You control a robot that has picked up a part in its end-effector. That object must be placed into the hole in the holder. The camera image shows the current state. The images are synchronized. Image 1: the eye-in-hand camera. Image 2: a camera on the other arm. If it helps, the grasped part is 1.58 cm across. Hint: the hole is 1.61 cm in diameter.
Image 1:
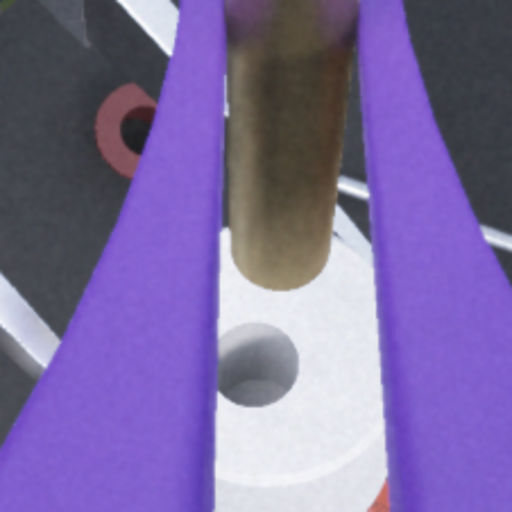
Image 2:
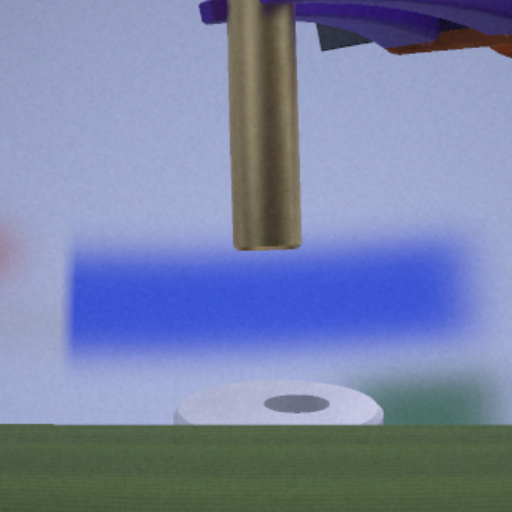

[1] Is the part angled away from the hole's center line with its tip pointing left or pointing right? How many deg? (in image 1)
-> Left, 1.7 deg
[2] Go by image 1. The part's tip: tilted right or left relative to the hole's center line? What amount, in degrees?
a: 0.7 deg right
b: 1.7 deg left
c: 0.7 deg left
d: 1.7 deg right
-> b
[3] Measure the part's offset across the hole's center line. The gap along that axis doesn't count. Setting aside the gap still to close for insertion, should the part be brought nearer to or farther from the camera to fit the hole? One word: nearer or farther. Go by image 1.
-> nearer
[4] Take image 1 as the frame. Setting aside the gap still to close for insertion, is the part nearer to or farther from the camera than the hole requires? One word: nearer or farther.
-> farther
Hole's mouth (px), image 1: [254, 364]
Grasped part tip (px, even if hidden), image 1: [280, 247]
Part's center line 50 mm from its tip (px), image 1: [289, 69]
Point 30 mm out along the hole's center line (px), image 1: [250, 293]
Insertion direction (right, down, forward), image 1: [-0.02, 0.52, 0.86]
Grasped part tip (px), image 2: [267, 249]
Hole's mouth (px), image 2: [296, 403]
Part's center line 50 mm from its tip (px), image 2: [261, 40]
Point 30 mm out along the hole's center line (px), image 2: [297, 278]
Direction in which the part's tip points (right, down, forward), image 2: [0.03, 0.96, 0.27]
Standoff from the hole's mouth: 36.8 mm
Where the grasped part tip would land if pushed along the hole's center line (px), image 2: [268, 403]
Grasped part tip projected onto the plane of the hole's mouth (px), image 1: [281, 339]
